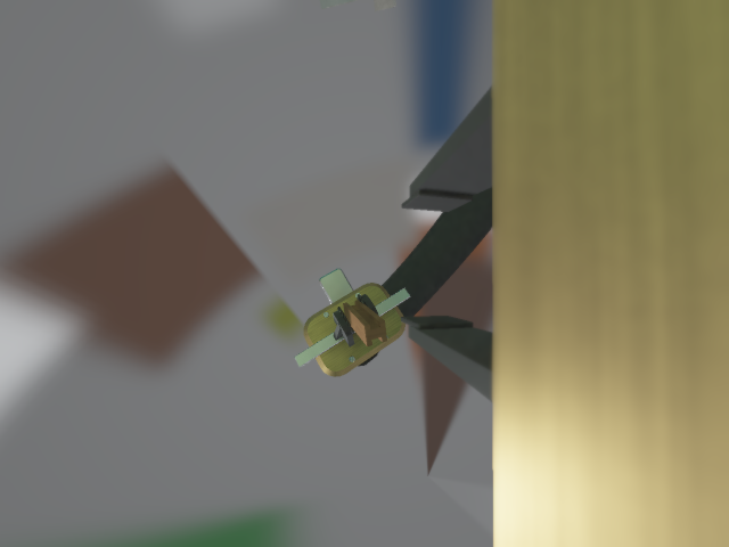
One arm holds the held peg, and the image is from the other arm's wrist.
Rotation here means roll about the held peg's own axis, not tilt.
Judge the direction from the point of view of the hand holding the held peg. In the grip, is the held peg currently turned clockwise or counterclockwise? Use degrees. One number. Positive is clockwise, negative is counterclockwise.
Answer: -19
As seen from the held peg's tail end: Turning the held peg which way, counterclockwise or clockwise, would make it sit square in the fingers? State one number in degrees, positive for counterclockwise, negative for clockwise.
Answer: -19
